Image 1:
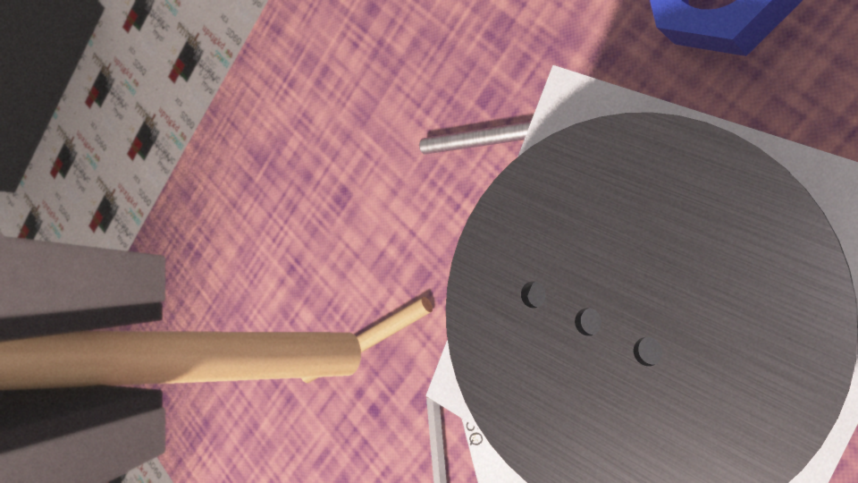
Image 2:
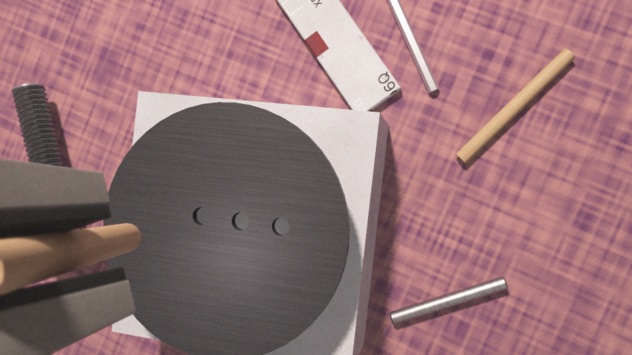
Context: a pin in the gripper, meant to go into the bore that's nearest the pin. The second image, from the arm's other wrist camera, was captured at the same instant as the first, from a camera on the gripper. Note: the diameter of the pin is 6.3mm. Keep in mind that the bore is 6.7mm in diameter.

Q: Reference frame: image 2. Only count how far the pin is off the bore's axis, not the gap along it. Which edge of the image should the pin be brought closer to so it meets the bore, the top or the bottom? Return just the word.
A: bottom
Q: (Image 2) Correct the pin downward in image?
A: Yes
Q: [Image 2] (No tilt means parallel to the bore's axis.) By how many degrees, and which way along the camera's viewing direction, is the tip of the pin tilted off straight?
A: 16° away from the camera
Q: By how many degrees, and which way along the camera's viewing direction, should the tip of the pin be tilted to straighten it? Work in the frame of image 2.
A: 16° toward the camera
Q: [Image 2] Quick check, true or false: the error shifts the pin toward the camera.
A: True
